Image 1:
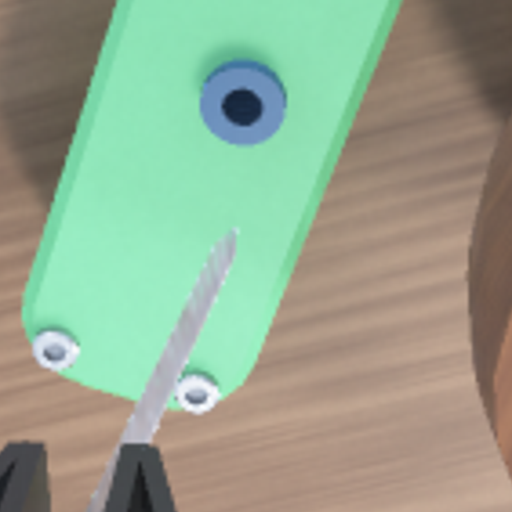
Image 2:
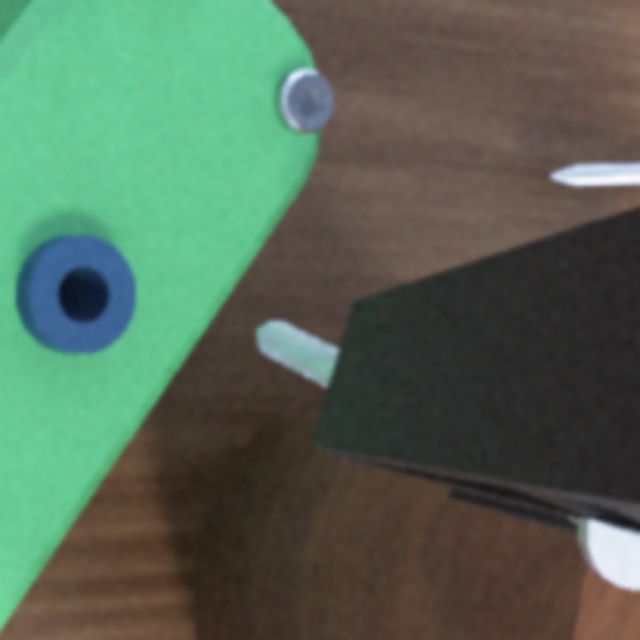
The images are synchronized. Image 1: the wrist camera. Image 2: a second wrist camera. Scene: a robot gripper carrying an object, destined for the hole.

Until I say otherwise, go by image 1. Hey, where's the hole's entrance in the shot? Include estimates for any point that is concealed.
(242, 107)

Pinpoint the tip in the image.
(235, 227)

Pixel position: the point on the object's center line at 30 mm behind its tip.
(132, 446)

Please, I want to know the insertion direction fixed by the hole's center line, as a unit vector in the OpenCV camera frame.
[-0.02, -0.52, 0.86]

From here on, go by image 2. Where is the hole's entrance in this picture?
(83, 294)

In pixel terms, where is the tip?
(259, 330)

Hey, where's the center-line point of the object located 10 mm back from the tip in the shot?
(305, 354)

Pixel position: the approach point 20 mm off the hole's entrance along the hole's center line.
(220, 299)

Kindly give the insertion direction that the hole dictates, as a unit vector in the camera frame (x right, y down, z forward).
[-0.62, -0.04, 0.78]

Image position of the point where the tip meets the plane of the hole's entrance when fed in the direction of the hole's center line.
(89, 321)

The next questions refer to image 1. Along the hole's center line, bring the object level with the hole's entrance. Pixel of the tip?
(253, 122)

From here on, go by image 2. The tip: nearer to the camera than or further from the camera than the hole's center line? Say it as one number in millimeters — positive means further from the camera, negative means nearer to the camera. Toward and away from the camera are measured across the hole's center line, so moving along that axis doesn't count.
+1

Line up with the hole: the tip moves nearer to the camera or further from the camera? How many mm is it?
nearer, 1 mm

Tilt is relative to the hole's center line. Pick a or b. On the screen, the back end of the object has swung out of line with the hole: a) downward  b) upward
a

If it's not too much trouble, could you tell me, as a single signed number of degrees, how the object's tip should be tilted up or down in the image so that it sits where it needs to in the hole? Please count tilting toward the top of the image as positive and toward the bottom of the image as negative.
-7°

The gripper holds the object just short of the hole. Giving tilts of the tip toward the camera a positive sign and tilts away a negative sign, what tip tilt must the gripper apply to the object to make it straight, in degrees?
+16°

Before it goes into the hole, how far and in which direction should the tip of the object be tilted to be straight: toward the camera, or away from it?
16° toward the camera
